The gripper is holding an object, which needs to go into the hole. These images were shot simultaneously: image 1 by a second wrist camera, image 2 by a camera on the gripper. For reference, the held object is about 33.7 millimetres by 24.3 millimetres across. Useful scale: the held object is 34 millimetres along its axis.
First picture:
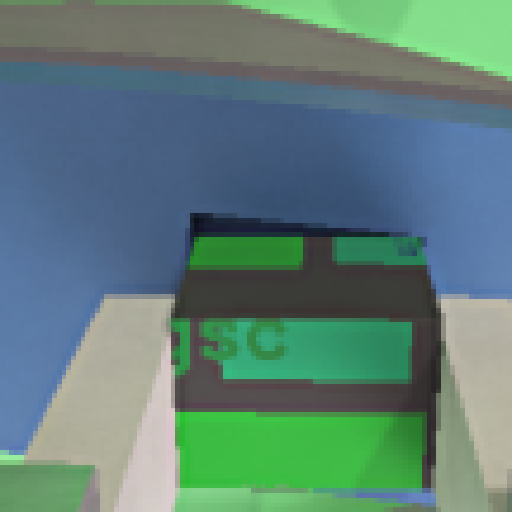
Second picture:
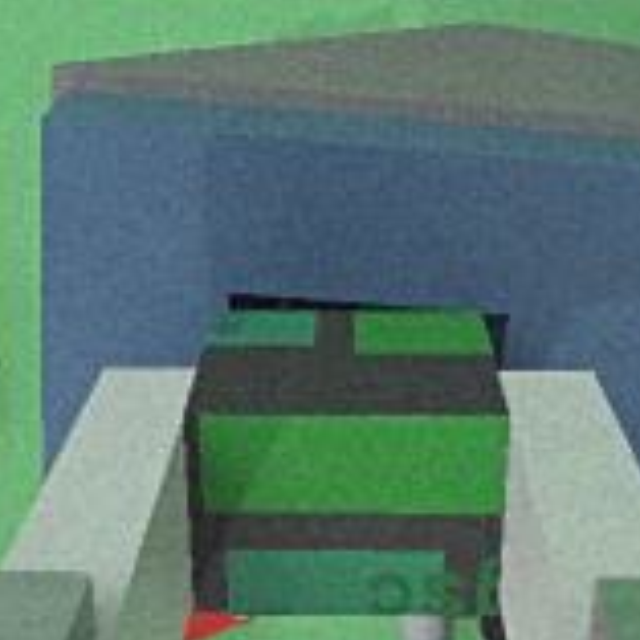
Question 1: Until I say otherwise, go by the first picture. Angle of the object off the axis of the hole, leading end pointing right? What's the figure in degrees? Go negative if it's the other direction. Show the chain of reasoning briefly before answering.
Leading end at (308, 310)
30 mm back along its center line: (306, 395)
If it were straight, that would be at (295, 392)
The difference has a component of 11.2 px right
At about 7.72 px/mm, that's 11.2 / 7.72 = 1.5 mm
Its back end leans asin(1.5 / 30) = 3° that way, so its leading end points left
Final answer: -3
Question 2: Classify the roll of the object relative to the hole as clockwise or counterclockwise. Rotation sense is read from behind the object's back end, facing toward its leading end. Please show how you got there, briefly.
Across its leading end, its midline runs from (200, 310) to (415, 311)
Matched to the hole, that would run from (200, 301) to (414, 321)
So it's rolled about 5° counterclockwise
Final answer: Counterclockwise
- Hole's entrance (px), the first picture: (298, 305)
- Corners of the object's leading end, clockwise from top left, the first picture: (197, 236), (418, 237), (412, 382), (203, 380)
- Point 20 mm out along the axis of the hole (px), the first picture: (289, 356)
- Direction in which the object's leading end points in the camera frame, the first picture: [0.03, -0.41, 0.91]
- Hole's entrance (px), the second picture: (359, 400)
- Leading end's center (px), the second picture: (347, 400)
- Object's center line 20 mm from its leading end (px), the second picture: (346, 464)
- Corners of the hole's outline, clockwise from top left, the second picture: (228, 292), (509, 314), (480, 499), (216, 481)
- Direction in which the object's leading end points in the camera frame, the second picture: [0.03, -0.41, 0.91]
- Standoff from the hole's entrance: 1.1 mm
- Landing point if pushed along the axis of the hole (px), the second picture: (347, 397)
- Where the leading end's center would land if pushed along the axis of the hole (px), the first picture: (308, 308)
